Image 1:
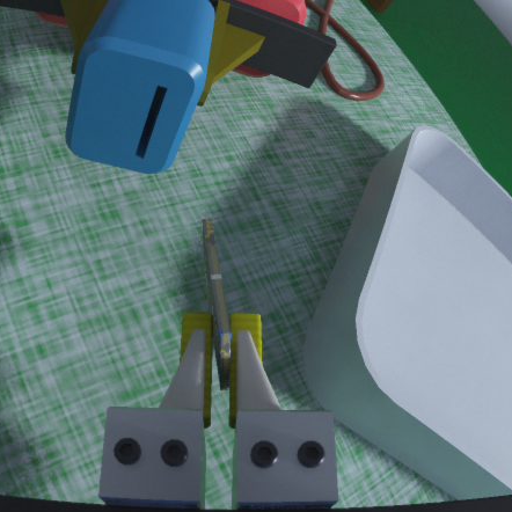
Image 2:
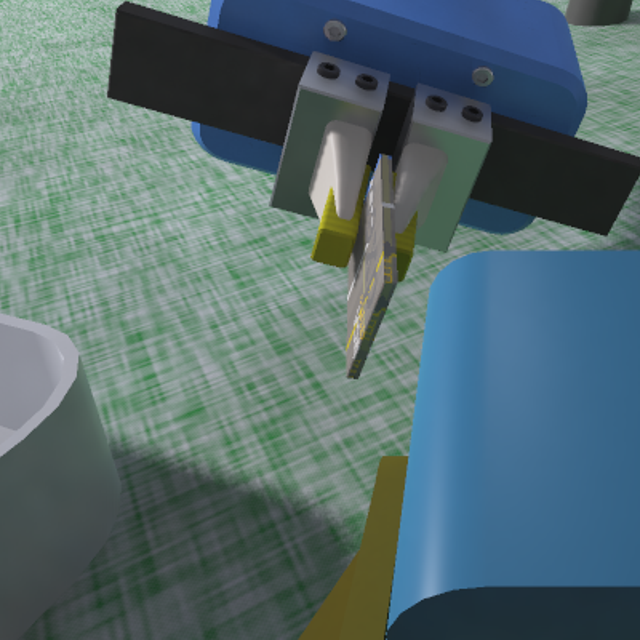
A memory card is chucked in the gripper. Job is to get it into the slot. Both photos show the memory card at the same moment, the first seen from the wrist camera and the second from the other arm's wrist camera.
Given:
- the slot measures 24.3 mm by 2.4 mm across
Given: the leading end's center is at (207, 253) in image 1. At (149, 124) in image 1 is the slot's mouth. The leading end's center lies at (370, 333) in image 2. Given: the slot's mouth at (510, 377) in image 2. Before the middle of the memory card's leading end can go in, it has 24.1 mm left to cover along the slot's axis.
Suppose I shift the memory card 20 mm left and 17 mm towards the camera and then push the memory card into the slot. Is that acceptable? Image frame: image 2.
No. That move goes the wrong way. Swing the memory card's rear end 9° right and 8° away from the camera, pivoting on its leading end. Roll it 20° clockwise, as seen from its rear end. Shift the memory card 20 mm right and 17 mm towards the camera. Then slide it straight in.
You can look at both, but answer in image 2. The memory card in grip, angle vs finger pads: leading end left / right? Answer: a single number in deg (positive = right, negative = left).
+8
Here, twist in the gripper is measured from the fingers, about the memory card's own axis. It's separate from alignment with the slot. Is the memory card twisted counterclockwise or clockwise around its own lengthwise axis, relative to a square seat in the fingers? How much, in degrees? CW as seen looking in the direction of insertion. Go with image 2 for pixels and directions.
counterclockwise, 1°
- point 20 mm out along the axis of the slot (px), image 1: (136, 179)
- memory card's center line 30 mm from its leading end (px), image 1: (224, 357)
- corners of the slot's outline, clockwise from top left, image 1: (157, 85), (167, 88), (143, 158), (134, 156)
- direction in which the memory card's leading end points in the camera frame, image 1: [-0.12, -0.85, 0.52]
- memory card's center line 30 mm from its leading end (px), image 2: (369, 209)
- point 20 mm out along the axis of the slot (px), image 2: (508, 276)
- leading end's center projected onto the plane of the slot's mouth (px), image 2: (344, 457)
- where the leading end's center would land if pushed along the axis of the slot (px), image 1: (213, 184)
